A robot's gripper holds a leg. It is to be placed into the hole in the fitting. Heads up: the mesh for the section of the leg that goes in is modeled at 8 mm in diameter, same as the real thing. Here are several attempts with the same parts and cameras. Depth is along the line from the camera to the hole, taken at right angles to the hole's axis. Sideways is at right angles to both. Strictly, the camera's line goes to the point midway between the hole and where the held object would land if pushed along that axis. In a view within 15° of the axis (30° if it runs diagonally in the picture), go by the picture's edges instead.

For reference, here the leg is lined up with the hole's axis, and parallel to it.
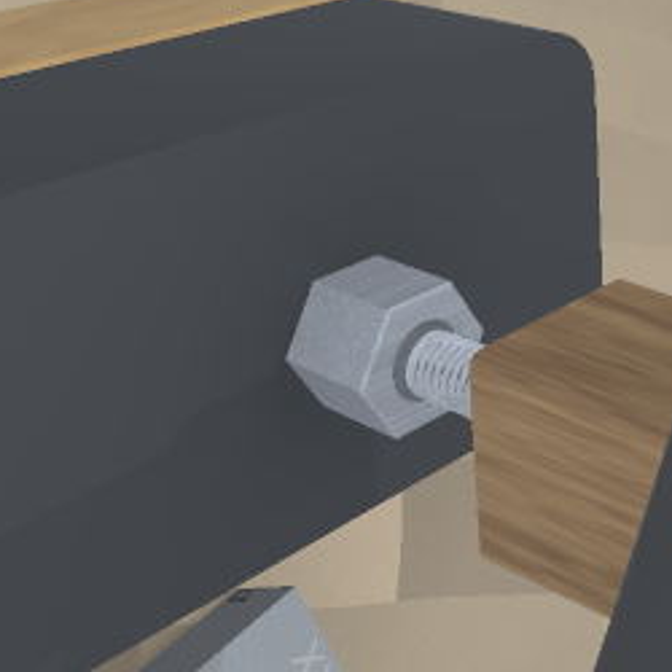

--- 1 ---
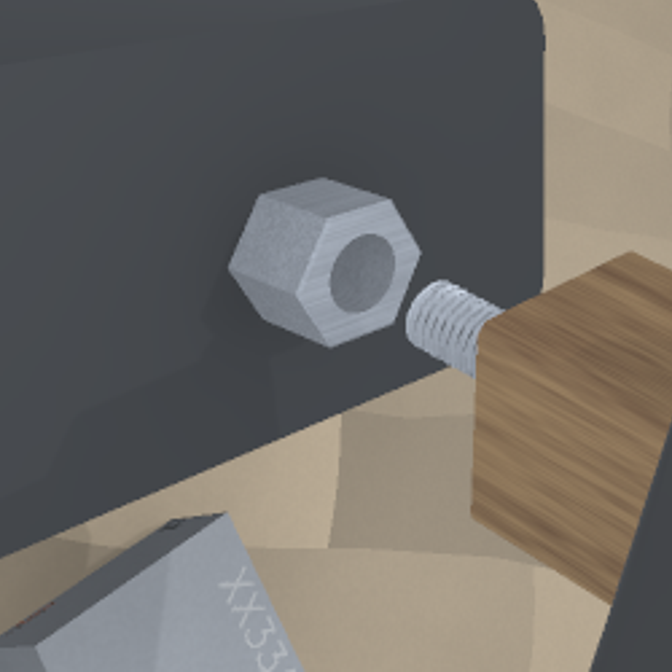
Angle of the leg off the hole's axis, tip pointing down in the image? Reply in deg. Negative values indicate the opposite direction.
-6

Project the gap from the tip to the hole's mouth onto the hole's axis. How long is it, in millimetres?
13.4 mm

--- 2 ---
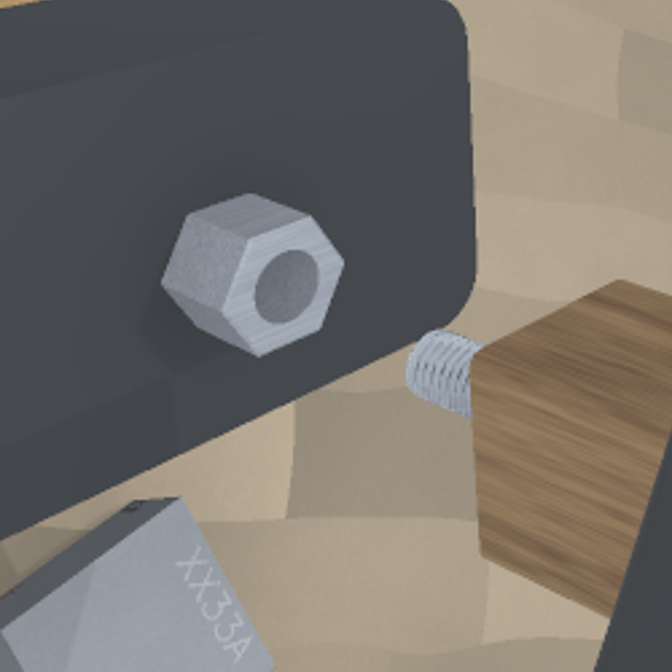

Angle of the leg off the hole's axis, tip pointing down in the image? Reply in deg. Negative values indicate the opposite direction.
1

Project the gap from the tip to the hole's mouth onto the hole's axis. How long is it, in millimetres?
29.2 mm

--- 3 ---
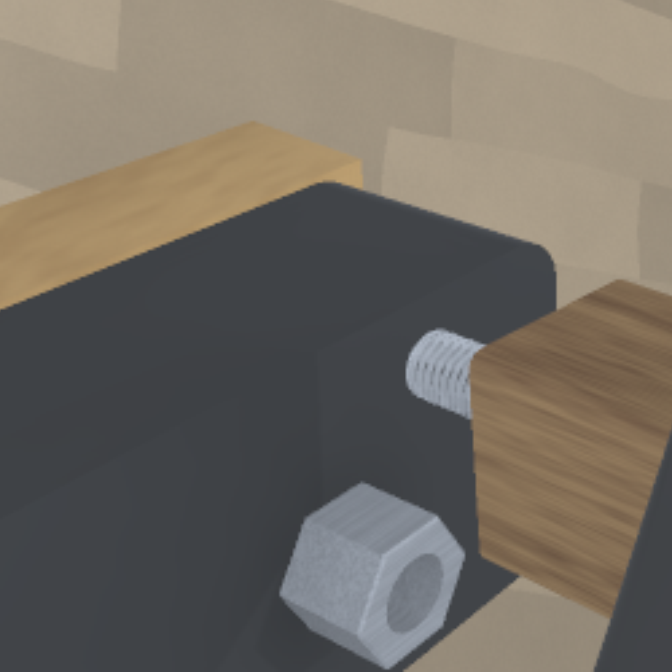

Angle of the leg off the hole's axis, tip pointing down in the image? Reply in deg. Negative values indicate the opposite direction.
-1

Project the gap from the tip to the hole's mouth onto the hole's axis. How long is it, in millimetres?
4.2 mm

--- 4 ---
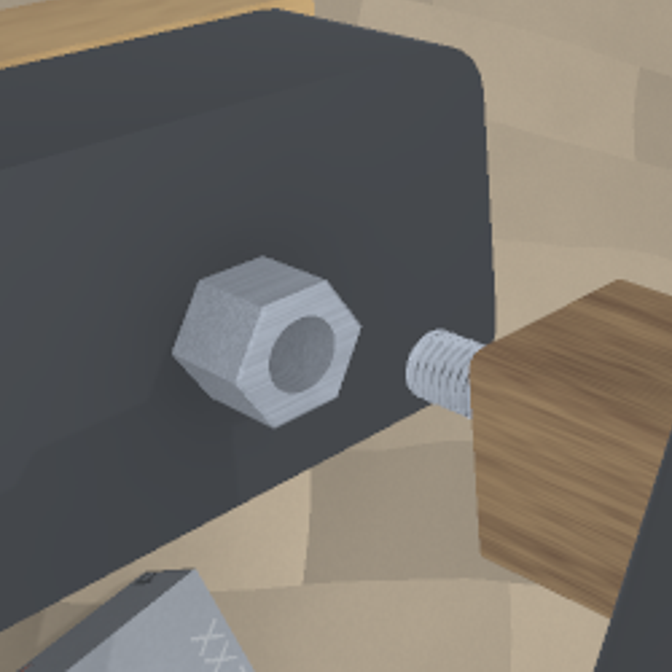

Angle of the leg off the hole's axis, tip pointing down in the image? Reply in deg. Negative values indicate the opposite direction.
0

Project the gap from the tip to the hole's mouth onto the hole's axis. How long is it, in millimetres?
21.5 mm

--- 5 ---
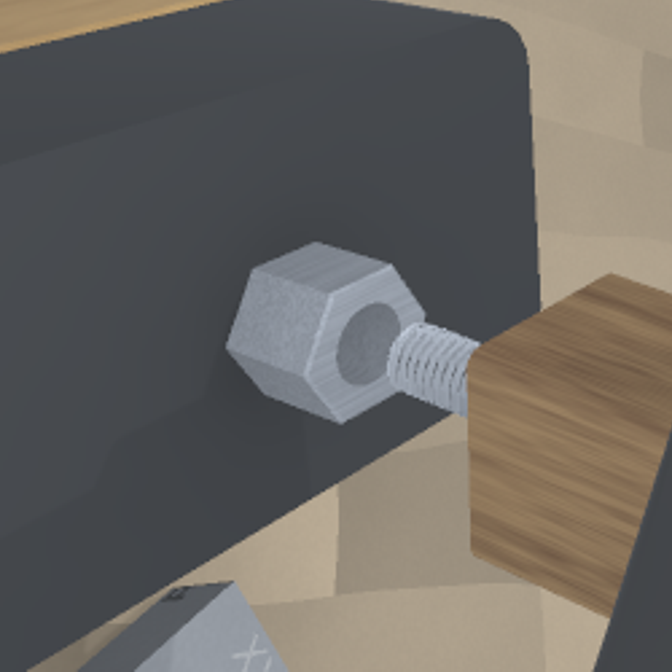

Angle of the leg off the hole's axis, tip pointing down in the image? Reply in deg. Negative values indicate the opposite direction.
-2

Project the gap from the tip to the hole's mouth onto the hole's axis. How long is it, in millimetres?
6.6 mm

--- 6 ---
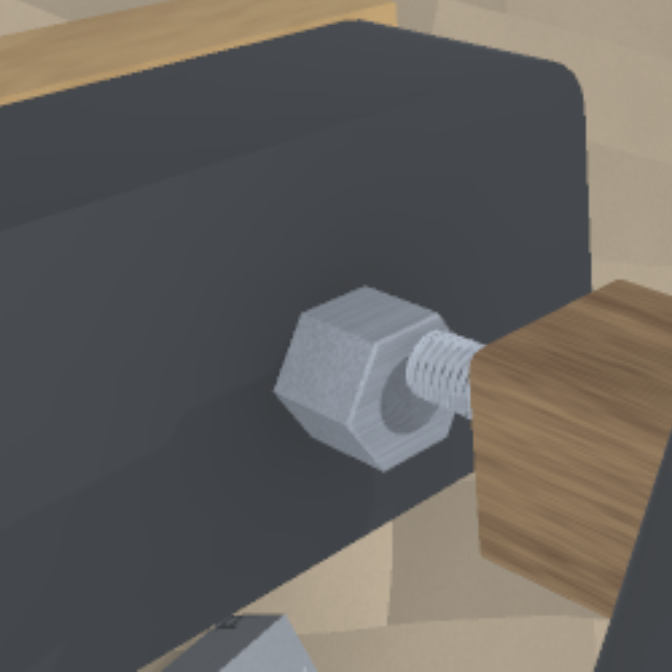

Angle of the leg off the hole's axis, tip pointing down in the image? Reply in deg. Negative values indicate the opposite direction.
0

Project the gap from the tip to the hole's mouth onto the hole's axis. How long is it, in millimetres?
1.6 mm

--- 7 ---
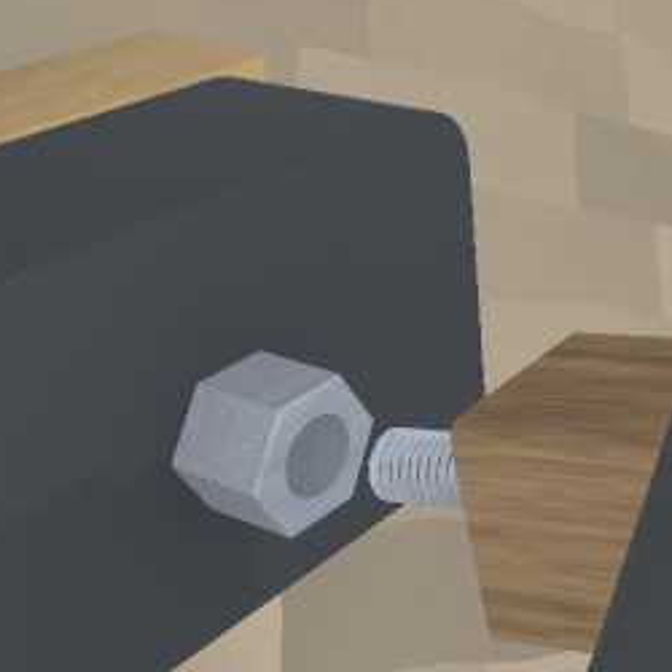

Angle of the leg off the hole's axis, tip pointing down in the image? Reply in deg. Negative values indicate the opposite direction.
9

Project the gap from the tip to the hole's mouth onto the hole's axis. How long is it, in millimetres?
11.0 mm
